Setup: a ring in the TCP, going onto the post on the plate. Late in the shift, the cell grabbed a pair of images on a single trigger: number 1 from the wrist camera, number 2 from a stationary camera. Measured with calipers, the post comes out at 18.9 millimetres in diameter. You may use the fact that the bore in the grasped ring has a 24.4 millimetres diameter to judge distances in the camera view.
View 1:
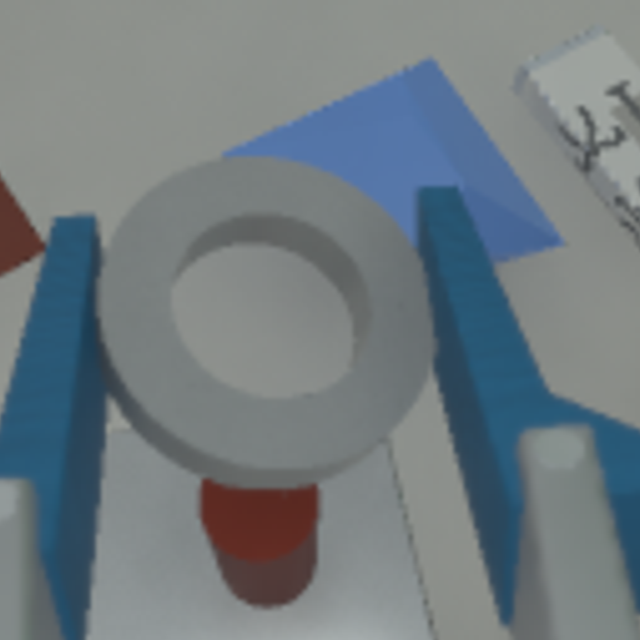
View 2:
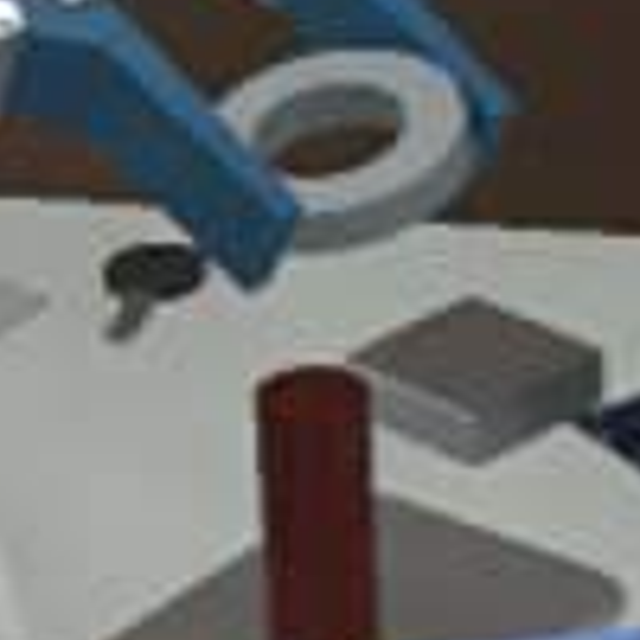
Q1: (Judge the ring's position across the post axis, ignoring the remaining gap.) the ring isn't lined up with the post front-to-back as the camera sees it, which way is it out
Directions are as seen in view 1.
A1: back, away from the camera
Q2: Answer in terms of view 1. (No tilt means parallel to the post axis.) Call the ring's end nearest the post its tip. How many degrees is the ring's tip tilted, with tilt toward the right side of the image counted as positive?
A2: -14°
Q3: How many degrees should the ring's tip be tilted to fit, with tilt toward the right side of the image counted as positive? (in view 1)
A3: 14°
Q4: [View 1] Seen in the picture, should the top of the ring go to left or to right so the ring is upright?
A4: left
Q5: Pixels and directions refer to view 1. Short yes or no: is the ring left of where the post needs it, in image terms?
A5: No
